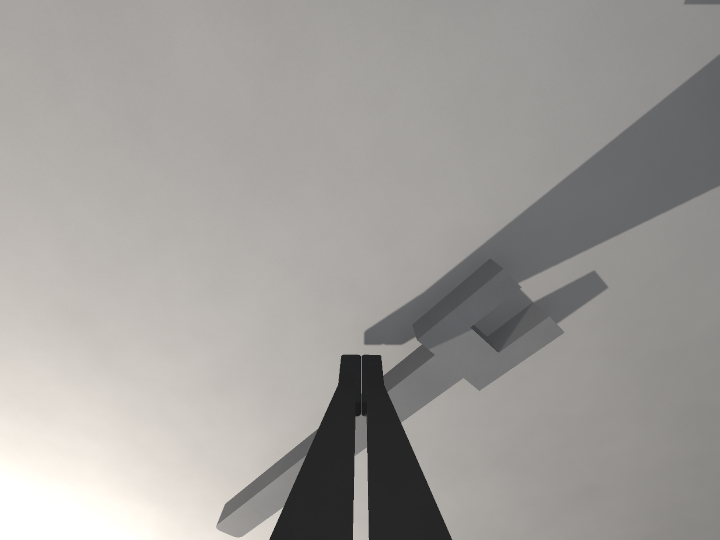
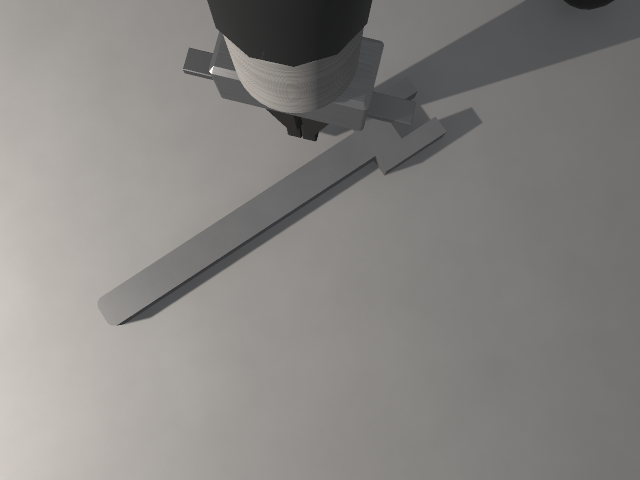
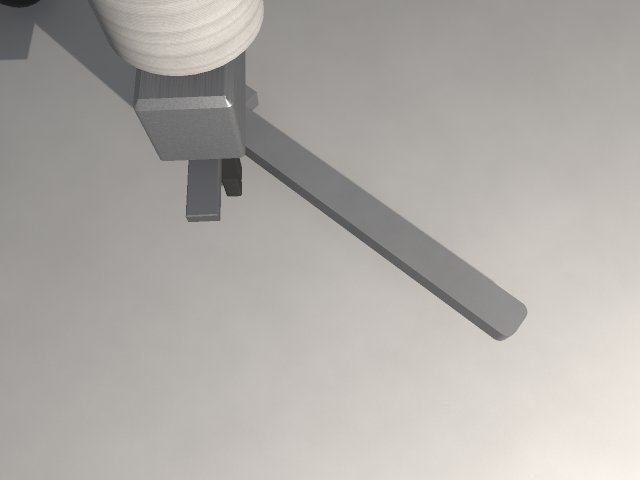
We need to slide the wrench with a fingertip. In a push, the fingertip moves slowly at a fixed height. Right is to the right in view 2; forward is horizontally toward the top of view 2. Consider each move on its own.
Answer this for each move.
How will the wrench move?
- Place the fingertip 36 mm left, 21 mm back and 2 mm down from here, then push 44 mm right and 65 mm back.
It slides, and turns counterclockwise by about 20° (seen from above).
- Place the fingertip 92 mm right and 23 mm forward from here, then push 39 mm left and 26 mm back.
It slides along with almost no turn.
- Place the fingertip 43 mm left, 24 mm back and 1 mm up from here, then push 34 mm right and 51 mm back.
It slides, and turns counterclockwise by about 20° (seen from above).
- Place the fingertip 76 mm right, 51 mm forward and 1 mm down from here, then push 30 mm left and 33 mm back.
It slides along with almost no turn.
